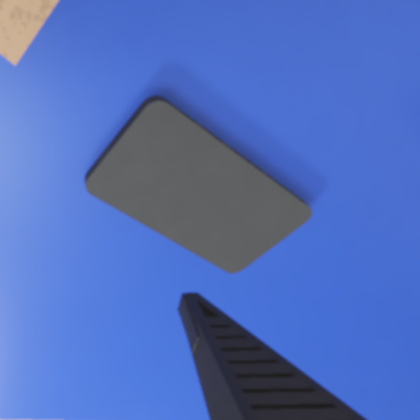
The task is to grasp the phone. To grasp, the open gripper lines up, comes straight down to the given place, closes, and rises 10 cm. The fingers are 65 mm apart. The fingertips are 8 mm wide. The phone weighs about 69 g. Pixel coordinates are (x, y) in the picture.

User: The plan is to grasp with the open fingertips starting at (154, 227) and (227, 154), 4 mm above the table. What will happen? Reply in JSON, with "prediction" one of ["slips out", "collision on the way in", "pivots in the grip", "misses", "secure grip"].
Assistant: {"prediction": "collision on the way in"}
